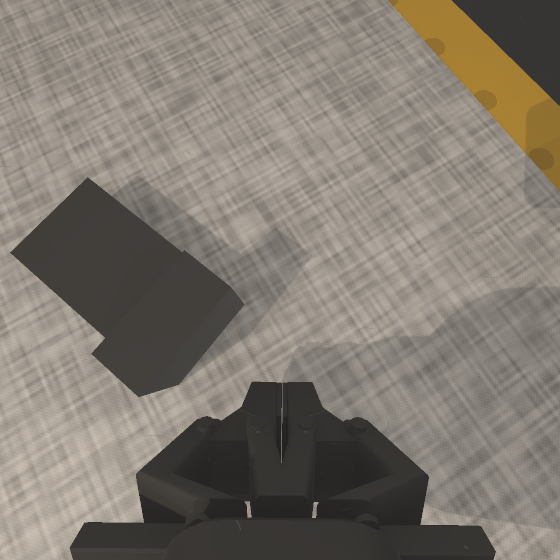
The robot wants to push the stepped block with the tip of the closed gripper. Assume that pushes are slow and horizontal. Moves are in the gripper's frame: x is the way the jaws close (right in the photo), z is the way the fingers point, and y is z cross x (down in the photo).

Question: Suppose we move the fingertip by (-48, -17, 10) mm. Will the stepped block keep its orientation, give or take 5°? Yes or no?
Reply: No
